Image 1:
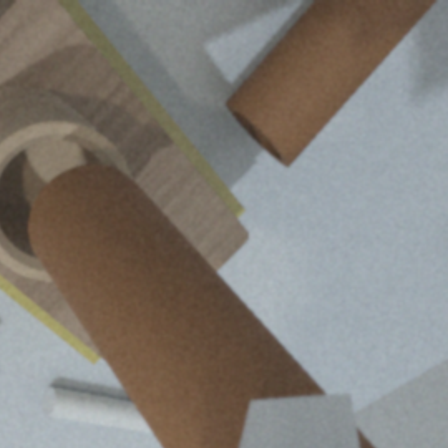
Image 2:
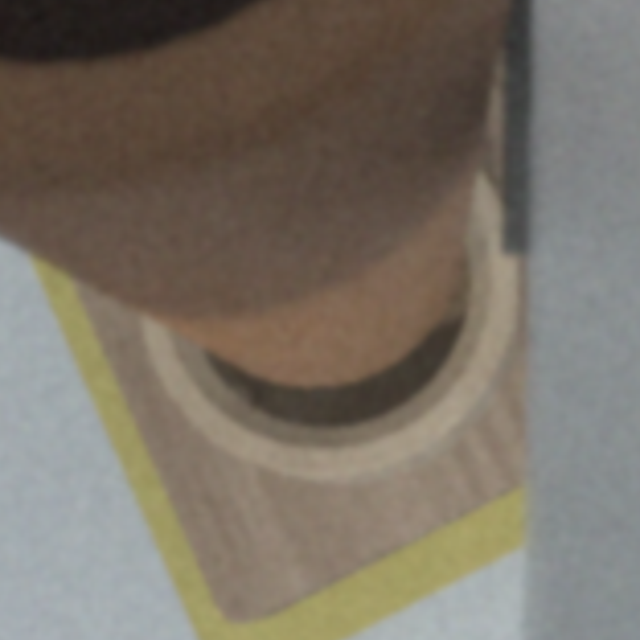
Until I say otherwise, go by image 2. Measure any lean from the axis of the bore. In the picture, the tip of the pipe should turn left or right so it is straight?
right
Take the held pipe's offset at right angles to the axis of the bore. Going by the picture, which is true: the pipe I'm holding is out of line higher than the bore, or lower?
higher
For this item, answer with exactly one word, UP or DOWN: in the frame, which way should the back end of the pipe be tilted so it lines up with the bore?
UP
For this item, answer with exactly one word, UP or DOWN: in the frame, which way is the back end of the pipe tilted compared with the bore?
DOWN
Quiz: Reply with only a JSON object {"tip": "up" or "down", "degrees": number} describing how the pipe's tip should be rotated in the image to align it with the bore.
{"tip": "down", "degrees": 2}
